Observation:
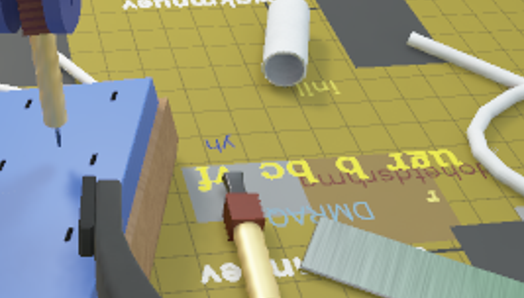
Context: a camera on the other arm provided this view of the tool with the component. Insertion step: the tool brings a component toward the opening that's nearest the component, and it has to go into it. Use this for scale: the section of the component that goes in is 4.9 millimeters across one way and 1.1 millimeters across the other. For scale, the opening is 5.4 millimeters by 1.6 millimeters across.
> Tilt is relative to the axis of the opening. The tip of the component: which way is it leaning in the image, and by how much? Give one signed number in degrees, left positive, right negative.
9°
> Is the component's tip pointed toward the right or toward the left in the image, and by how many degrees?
Toward the left, 9°
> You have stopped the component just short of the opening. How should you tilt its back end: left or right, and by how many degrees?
Left, 9°
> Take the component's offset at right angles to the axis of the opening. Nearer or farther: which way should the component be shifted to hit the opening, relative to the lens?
Nearer
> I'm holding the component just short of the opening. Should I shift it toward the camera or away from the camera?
I should shift it toward the camera.
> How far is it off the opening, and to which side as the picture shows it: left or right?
8.5 mm to the left
